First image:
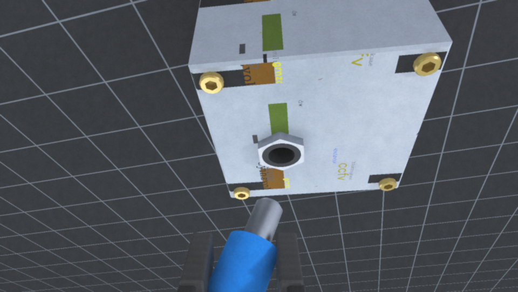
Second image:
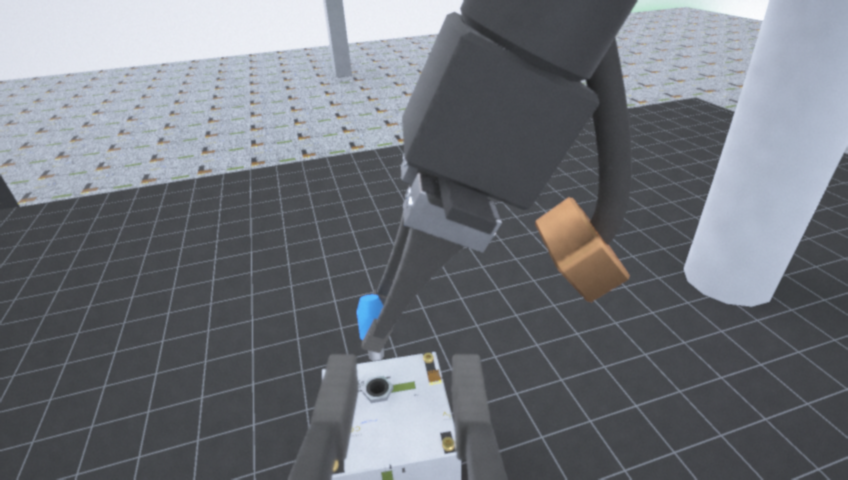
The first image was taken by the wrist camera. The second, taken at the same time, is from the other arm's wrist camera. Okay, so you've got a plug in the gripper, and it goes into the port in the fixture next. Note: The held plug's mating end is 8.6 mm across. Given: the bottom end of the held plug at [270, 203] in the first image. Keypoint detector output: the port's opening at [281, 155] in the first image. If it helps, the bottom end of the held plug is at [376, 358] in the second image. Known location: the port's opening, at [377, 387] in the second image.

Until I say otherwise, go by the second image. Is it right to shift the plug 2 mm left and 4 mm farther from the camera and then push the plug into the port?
No. That move goes the wrong way. Tilt the plug's tail end 21.3° closer to the camera, pivoting on its tip. Move the plug 2 mm left and 4 mm closer to the camera. Then guide it straight in.
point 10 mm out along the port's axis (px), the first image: [282, 180]
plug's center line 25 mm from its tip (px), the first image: [239, 281]
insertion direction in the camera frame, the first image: [-0.01, -0.78, 0.63]
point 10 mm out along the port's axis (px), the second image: [375, 375]
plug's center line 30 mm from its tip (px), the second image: [370, 308]
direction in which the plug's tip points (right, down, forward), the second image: [0.09, 0.97, 0.23]
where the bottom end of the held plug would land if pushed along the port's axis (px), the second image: [380, 381]
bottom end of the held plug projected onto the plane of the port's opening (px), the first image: [269, 153]
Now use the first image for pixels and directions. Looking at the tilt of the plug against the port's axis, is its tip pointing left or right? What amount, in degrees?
right, 21.3°
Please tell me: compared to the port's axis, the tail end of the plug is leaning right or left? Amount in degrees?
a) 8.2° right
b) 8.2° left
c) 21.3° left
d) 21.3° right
c
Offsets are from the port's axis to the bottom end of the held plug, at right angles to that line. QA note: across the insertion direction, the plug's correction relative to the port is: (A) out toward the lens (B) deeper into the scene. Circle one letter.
B
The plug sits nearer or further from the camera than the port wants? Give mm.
Nearer, 2 mm.
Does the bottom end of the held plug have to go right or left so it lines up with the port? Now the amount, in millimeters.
right, 4 mm
